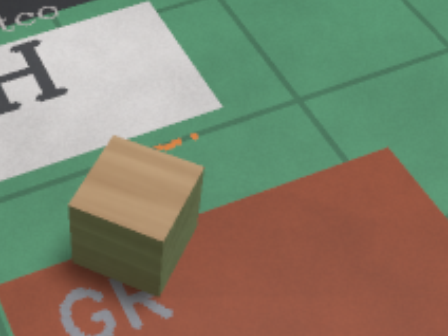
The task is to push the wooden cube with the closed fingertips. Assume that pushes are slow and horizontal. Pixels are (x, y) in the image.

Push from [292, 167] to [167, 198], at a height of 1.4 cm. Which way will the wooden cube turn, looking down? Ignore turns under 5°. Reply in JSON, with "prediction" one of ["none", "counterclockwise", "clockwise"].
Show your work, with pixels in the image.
In the image, it goes mostly left.
The center of mass is at [136, 216]. Projected to the push's height, it's at [136, 208].
The push's line passes through the center of mass.
Pushing left, through the center of mass, slides it with almost no turn.
Answer: {"prediction": "none"}
